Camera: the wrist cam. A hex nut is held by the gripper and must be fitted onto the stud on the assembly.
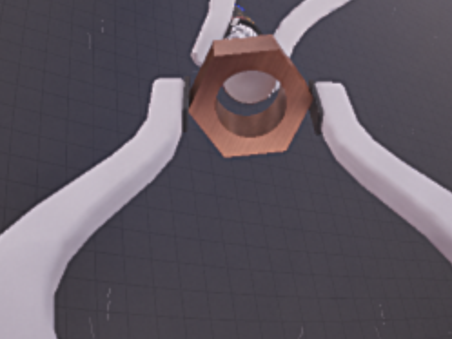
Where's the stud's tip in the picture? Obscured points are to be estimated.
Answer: (249, 76)
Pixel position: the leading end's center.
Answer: (247, 85)
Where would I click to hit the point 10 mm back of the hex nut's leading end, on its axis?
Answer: (250, 99)
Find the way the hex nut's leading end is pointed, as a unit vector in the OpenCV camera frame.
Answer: [-0.01, -0.31, 0.95]
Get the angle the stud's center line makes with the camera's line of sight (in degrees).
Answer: 12 degrees
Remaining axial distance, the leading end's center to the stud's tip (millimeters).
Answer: Hard to tell when looking along the axis: about 0 to 12 mm. A look from the side would settle it.
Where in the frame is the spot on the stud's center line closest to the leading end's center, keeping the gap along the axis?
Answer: (251, 79)
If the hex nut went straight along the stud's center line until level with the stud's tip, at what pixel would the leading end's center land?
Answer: (245, 81)
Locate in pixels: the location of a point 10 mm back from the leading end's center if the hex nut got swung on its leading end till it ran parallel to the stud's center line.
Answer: (249, 93)
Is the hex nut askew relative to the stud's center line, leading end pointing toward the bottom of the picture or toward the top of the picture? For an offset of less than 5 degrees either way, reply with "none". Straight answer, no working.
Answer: up
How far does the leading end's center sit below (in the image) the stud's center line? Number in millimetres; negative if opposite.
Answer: 1
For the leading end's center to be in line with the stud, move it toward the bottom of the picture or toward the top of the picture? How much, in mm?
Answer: up, 1 mm
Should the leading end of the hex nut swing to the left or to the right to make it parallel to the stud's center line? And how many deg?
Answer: 0 degrees
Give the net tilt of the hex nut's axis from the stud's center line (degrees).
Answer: 8 degrees
